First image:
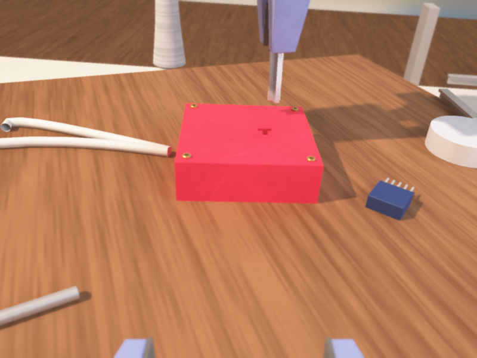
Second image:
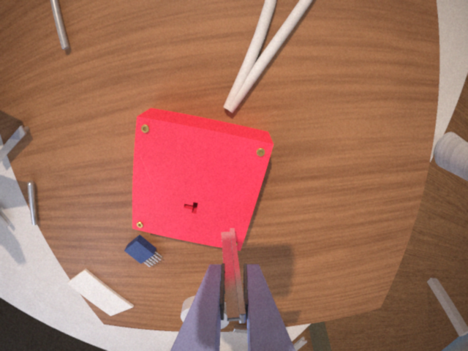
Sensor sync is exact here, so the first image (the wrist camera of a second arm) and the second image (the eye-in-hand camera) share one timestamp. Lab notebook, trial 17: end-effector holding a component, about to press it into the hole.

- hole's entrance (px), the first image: [265, 131]
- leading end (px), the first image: [274, 101]
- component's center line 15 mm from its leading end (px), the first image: [276, 77]
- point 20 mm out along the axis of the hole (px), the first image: [267, 98]
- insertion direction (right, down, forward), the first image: [-0.04, 0.84, 0.55]
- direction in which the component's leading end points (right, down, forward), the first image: [-0.02, 0.88, 0.47]
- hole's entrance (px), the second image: [190, 207]
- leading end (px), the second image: [227, 232]
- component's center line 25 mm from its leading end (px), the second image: [230, 264]
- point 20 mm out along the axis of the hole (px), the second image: [184, 228]
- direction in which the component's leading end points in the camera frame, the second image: [-0.08, -0.44, 0.90]
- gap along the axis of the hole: 0.0081 m
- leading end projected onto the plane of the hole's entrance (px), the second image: [228, 224]
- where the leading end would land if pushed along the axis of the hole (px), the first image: [273, 114]
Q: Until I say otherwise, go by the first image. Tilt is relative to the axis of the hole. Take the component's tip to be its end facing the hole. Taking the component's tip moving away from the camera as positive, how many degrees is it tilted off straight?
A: -5°
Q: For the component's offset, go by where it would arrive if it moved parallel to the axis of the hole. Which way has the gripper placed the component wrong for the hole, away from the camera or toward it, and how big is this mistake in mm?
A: Away from the camera, 24.6 mm.
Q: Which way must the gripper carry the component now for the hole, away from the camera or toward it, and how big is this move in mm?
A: Toward the camera, 24.6 mm.
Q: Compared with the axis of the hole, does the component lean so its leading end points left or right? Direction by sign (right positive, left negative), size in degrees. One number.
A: 2
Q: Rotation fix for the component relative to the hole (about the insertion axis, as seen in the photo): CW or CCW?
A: CW
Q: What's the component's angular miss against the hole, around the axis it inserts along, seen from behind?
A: 13 degrees counterclockwise
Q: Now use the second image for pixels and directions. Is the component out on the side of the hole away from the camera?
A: Yes
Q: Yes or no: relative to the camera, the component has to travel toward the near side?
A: Yes
